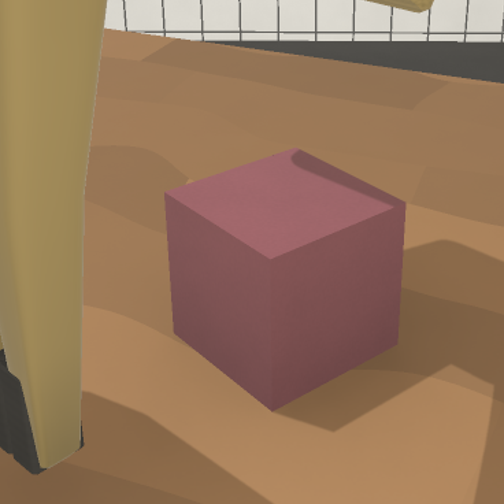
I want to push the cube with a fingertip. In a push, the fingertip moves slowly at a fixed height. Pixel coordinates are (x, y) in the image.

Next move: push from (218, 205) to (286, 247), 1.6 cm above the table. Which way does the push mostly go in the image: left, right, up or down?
right

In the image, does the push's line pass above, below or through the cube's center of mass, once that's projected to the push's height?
Above it

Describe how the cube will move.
It slides, and turns clockwise by about 20° (seen from above).
